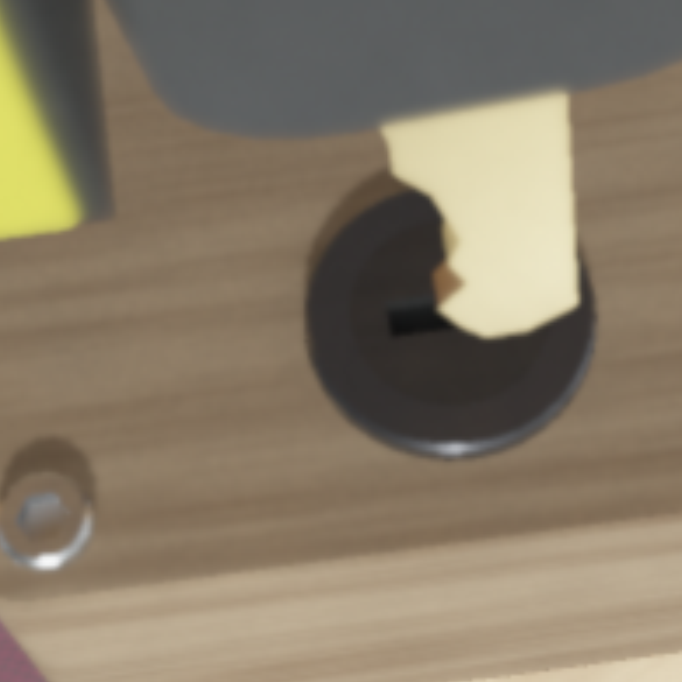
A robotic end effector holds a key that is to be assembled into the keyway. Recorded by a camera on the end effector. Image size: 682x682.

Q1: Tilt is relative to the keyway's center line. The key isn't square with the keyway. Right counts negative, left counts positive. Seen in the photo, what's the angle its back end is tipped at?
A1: 5°
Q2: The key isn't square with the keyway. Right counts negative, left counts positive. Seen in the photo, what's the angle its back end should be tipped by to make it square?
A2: -5°
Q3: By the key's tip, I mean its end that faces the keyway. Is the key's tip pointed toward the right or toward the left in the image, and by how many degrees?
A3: Toward the right, 5°
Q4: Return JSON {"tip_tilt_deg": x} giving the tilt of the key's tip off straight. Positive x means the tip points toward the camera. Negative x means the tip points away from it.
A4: {"tip_tilt_deg": -6}
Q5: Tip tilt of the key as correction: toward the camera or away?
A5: As correction, the tip should be tilted 6° toward the camera.
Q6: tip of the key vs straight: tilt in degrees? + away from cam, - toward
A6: +6°
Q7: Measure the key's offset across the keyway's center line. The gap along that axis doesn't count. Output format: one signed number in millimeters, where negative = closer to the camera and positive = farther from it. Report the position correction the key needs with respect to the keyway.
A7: 10.1
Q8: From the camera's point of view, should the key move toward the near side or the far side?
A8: Toward the far side.
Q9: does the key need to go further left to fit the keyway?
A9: yes
